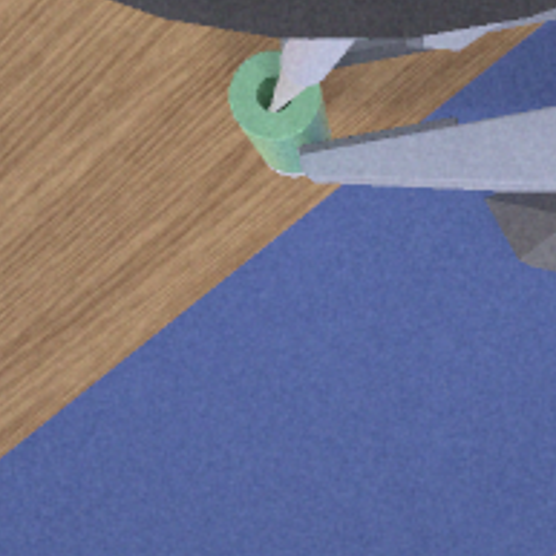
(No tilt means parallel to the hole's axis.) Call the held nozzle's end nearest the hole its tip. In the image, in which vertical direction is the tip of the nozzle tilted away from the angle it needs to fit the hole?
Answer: Up

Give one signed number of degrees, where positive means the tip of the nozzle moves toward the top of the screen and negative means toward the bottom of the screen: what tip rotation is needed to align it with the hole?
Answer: -2

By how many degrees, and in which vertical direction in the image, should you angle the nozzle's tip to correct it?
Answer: 2° down

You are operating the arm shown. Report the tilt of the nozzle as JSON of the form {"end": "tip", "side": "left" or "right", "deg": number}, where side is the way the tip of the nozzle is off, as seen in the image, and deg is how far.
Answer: {"end": "tip", "side": "left", "deg": 11}

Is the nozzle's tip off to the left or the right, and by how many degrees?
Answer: The left, 11°

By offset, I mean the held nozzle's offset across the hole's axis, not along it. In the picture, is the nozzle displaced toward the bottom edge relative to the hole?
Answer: Yes

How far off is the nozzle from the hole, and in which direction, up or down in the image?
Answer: 3.4 mm down

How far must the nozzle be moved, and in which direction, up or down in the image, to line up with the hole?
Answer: 3.4 mm up
